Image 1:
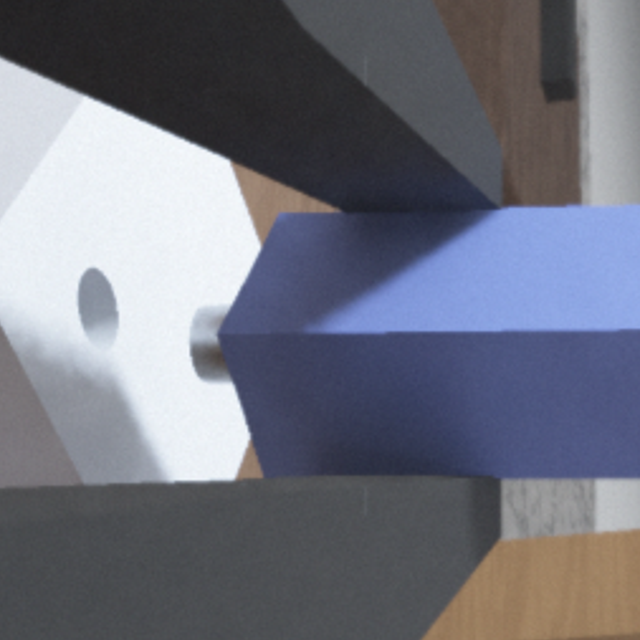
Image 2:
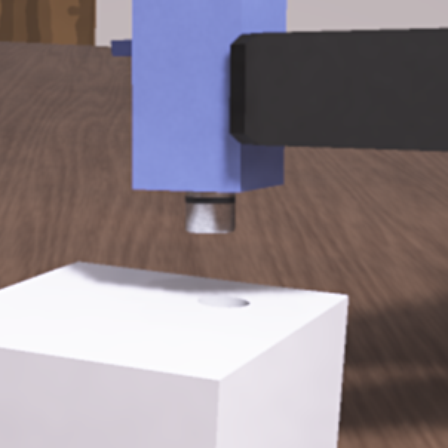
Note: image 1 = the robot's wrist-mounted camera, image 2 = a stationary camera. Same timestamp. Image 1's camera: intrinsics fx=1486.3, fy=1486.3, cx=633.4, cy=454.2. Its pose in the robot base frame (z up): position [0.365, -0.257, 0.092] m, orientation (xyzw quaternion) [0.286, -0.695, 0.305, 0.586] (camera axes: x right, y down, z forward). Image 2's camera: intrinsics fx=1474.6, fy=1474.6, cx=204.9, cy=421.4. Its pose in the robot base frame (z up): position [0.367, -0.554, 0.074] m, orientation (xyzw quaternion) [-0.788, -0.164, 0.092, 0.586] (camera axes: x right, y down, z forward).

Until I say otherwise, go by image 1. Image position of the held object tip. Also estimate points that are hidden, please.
(205, 344)
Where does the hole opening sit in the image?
(98, 309)
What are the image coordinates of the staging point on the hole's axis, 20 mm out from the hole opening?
(314, 285)
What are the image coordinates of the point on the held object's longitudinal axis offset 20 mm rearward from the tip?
(425, 342)
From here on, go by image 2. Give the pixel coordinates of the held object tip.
(210, 230)
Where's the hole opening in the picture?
(223, 302)
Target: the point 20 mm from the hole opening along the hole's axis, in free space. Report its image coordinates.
(231, 158)
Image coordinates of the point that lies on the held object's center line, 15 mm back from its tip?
(210, 121)
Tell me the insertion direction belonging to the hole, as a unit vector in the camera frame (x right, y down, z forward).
[-0.05, 0.95, 0.30]
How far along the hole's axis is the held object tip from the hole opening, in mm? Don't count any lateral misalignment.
9 mm
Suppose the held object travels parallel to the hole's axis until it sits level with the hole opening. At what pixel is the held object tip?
(207, 296)
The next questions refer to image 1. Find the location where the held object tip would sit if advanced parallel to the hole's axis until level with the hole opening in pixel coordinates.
(105, 354)
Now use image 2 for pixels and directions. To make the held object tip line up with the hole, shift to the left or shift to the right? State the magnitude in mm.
2 mm right
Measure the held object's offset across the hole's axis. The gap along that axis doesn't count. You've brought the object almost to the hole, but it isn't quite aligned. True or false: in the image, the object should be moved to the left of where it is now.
False
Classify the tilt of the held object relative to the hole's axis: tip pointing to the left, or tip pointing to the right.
right
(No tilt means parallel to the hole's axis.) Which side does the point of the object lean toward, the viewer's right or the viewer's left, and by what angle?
The viewer's right, 2°
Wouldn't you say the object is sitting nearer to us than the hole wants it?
No
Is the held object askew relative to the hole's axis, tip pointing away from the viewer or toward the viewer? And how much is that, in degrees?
4 deg toward
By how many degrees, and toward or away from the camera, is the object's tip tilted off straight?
4 degrees, toward the camera.
